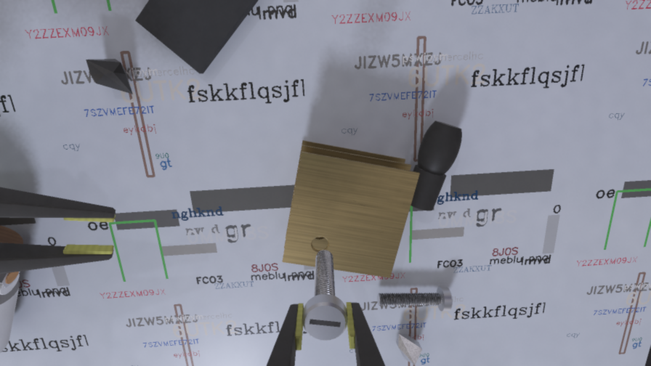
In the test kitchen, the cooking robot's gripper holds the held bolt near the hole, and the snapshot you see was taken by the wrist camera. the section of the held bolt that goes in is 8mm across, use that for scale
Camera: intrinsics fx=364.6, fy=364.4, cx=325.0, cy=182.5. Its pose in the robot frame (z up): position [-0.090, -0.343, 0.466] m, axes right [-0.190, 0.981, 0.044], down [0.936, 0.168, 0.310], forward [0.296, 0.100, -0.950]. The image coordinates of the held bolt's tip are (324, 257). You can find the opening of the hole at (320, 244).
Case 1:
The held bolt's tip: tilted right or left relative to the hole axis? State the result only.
Right

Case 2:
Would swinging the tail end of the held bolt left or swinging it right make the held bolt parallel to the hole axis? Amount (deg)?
Right, 2 deg

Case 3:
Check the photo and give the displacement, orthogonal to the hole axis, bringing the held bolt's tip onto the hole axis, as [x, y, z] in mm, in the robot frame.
[8.9, 0.7, 0.0]

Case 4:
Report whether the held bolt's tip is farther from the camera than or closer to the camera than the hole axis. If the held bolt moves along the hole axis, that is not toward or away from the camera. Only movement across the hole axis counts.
Closer

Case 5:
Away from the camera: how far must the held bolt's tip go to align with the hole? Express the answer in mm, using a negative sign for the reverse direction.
+9

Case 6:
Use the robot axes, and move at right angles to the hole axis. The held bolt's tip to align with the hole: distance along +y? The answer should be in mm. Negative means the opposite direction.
+1

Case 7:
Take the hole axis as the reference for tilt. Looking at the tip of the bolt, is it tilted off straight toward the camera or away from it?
Away

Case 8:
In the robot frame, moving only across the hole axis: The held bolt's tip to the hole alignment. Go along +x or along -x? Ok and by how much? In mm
+x, 9 mm

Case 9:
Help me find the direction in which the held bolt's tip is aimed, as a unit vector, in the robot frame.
[0.02, 0.04, -1.00]

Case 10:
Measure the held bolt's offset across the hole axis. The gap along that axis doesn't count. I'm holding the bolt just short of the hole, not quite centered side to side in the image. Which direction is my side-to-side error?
Rightward.

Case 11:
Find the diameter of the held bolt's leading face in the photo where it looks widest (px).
17 px

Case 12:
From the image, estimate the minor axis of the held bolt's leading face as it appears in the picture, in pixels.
15 px

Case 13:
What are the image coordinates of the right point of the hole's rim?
(328, 243)

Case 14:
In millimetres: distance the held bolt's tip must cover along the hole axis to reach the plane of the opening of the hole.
29 mm

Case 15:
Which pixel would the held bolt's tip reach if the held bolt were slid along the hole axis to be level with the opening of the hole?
(322, 229)

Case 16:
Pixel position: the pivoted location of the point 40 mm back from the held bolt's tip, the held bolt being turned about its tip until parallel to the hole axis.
(329, 314)
